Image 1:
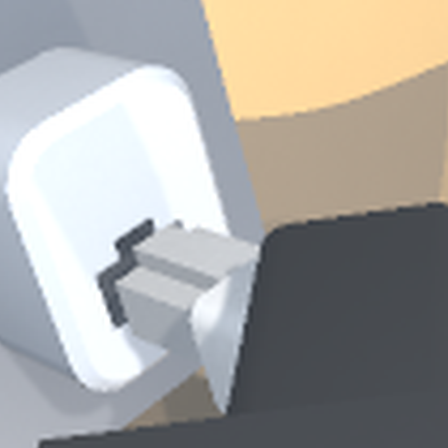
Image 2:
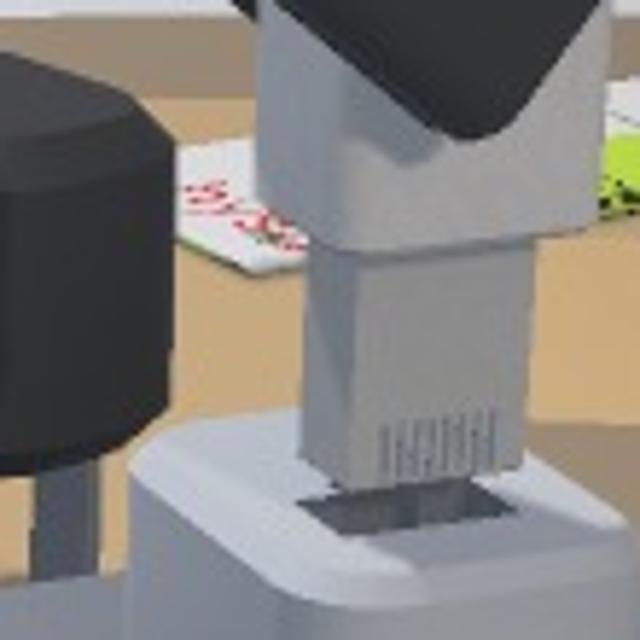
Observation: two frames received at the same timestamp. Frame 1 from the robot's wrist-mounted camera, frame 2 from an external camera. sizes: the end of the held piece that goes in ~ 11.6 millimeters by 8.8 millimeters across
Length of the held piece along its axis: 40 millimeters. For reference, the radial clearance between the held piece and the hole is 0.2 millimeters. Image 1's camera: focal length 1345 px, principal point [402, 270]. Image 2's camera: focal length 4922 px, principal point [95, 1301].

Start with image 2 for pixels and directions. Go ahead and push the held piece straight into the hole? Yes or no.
Yes. It's lined up and straight, so push it straight in.
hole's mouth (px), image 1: [147, 274]
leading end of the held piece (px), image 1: [164, 279]
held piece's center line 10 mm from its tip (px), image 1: [228, 303]
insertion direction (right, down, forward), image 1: [-0.75, -0.23, 0.61]
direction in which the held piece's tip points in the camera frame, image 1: [-0.76, -0.23, 0.61]
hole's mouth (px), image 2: [406, 507]
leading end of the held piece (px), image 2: [410, 465]
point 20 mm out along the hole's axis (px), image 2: [423, 175]
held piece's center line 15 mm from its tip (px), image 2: [423, 216]
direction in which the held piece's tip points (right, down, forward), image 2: [-0.02, 0.87, 0.48]
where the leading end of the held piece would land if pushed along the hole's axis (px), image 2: [408, 507]
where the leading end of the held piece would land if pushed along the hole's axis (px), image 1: [148, 274]
